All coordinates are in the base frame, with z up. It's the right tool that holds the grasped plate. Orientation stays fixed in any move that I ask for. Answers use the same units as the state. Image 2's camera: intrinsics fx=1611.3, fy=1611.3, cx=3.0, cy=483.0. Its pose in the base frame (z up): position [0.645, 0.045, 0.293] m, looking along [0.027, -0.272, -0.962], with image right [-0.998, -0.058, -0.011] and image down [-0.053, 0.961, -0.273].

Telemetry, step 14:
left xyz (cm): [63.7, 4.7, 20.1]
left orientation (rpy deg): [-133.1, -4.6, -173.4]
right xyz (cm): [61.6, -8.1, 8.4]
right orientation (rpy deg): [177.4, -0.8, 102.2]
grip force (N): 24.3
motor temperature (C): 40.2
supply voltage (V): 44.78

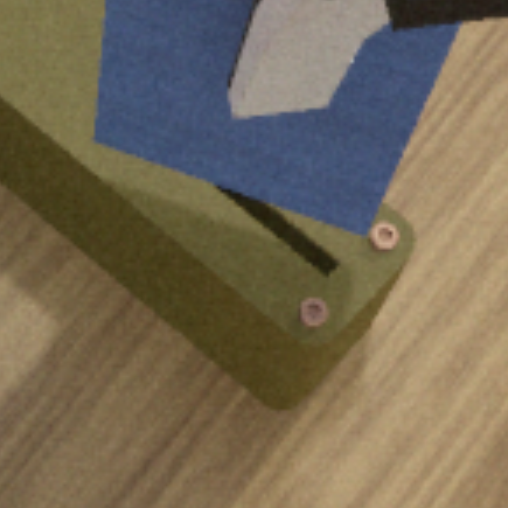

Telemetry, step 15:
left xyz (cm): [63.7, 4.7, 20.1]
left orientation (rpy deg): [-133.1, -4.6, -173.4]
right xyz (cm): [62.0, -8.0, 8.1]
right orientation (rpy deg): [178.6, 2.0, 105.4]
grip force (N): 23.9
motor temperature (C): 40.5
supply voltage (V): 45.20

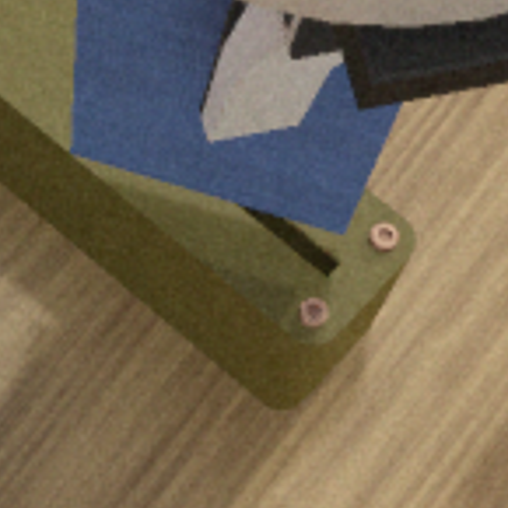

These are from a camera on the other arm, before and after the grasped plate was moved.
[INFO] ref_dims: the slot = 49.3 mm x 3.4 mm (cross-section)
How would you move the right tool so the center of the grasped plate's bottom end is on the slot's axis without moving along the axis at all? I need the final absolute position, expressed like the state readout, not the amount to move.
[61.7, -8.4, 8.1]
